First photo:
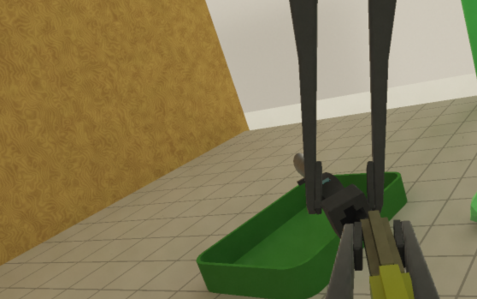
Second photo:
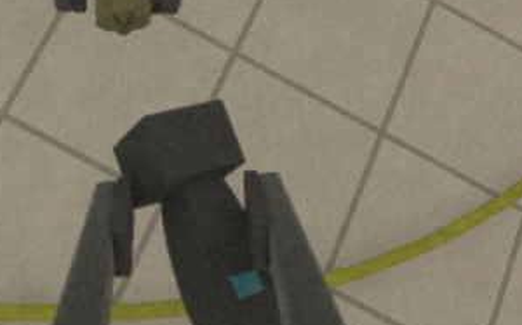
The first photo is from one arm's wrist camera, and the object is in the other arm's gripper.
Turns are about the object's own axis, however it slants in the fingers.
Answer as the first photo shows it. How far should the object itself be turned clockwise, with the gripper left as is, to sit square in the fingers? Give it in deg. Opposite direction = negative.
25
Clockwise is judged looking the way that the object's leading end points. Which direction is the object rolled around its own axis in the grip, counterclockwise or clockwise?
Clockwise
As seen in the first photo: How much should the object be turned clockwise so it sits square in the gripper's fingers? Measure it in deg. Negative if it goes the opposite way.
25
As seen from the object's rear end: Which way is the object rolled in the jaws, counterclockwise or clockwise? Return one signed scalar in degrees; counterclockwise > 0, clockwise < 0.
-25
